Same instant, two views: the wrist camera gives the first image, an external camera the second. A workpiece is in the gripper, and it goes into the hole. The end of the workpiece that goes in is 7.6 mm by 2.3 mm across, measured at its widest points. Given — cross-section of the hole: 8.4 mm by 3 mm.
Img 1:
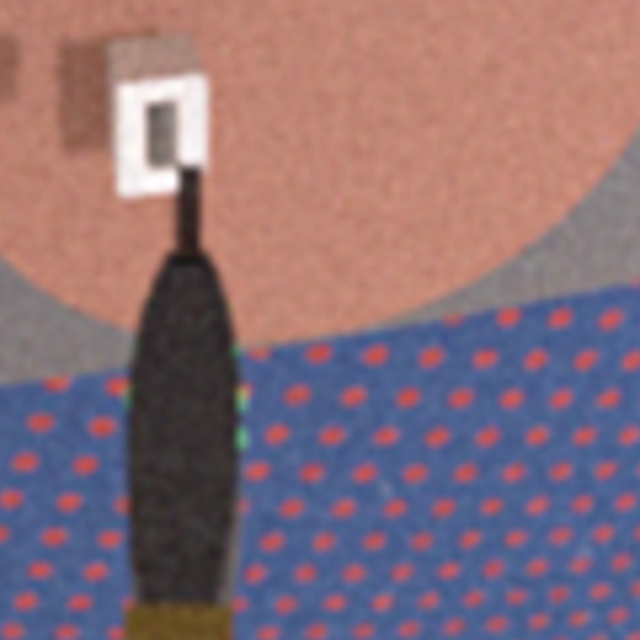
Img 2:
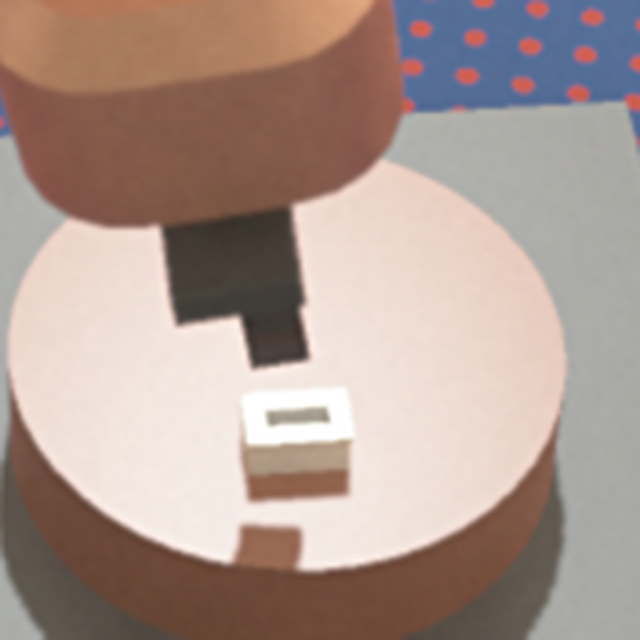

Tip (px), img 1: [189, 199]
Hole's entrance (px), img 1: [162, 137]
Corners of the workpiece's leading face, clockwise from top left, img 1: [175, 161], [203, 161], [203, 237], [176, 236]
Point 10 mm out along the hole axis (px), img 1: [185, 214]
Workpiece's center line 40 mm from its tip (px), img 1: [182, 545]
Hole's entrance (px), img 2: [297, 416]
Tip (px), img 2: [280, 358]
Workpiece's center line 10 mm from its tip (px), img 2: [271, 320]
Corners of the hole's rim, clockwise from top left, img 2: [263, 408], [328, 404], [331, 423], [265, 427]
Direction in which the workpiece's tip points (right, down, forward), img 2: [0.13, 0.59, 0.80]
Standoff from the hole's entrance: 11 mm
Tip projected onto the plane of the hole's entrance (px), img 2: [276, 416]
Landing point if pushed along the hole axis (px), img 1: [164, 115]

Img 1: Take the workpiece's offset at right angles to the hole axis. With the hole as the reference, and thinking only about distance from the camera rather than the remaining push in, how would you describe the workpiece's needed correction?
Further from the camera

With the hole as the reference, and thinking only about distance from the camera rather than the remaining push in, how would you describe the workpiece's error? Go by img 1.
Closer to the camera than the target

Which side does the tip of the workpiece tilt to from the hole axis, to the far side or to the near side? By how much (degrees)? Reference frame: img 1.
Far side, 12°

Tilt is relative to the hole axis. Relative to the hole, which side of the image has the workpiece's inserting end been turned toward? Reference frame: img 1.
Right

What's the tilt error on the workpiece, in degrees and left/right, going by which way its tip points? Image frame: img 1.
10° right

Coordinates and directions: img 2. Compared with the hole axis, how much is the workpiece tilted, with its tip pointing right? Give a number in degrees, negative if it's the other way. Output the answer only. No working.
7
